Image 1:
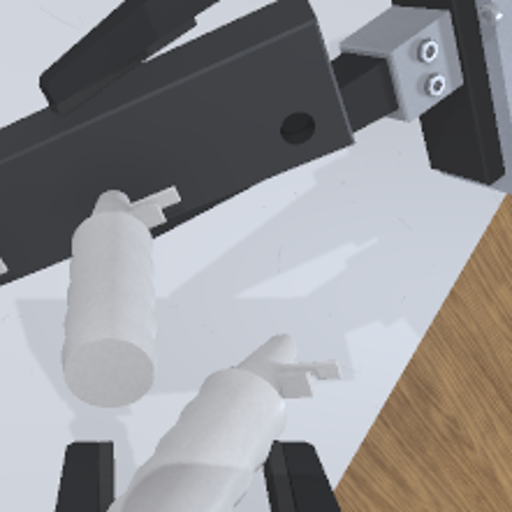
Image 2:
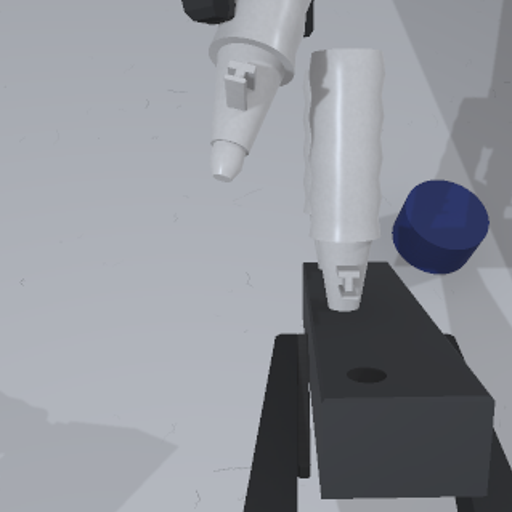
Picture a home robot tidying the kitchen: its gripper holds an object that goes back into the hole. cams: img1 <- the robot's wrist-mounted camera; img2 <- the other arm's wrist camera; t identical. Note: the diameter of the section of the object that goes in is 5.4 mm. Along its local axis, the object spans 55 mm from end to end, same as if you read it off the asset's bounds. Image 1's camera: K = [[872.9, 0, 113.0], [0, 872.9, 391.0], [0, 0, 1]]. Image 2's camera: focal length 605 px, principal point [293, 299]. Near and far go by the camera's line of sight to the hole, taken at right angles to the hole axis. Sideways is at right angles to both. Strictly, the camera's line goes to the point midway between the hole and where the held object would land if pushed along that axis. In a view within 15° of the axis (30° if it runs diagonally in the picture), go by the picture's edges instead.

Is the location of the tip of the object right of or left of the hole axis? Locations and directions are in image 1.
left
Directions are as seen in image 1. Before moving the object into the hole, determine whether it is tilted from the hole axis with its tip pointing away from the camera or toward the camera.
away
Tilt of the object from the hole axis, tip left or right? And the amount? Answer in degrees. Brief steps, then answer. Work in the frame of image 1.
Tip at [286, 341]
30 mm back along its center line: [218, 443]
If it were straight, that would be at [314, 466]
The difference has a component of 85.8 px left
At about 6.75 px/mm, that's 85.8 / 6.75 = 12.7 mm
Its tail end leans asin(12.7 / 30) = 25° that way, so its tip points right
Answer: right, 25°
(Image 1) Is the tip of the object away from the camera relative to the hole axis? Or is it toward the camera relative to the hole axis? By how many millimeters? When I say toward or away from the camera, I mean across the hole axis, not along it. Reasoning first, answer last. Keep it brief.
Image 1: tip at [286, 341], hole at [297, 128]
Image 2: tip at [222, 178], hole at [366, 374]
Let g be the gap along the axis, d the offset away from image 1's camera, and s the offset to the right in image 1
s ≈ -11.4 mm
In image 1 it looks 33.0 mm out along the axis: 0.45 g + 0.89 d + 0.07 s = 33.0
In image 2 it looks 30.6 mm out along the axis: 0.92 g - 0.02 d - 0.39 s = 30.6
Solving: g = 28.9 mm, d = 23.3 mm
Answer: away, 23.3 mm
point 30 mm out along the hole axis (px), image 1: [326, 213]
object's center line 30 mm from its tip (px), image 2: [264, 12]
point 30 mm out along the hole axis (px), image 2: [371, 177]
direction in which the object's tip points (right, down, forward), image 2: [-0.22, 0.96, -0.15]
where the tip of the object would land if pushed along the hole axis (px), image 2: [229, 346]
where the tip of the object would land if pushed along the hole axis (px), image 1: [266, 252]
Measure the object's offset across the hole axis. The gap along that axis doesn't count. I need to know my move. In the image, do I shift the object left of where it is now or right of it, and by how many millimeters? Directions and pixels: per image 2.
Right of it, 22.4 mm
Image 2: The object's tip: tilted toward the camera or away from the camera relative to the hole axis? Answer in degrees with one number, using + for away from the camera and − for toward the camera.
-25
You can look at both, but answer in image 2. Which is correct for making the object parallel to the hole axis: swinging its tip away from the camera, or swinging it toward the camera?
away
